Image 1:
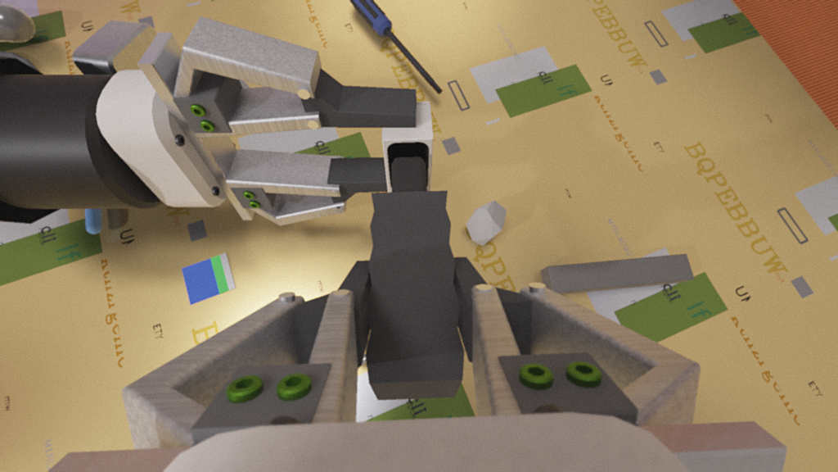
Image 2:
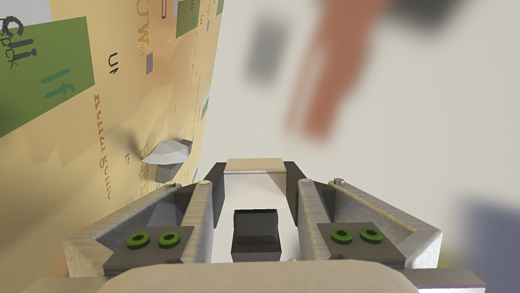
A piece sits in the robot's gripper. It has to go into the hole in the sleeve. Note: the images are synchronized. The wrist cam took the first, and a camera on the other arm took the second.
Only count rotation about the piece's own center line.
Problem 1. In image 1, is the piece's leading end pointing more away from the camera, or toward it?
Away

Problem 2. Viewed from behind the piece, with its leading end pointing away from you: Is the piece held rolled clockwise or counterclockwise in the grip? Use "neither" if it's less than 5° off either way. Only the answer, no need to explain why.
neither
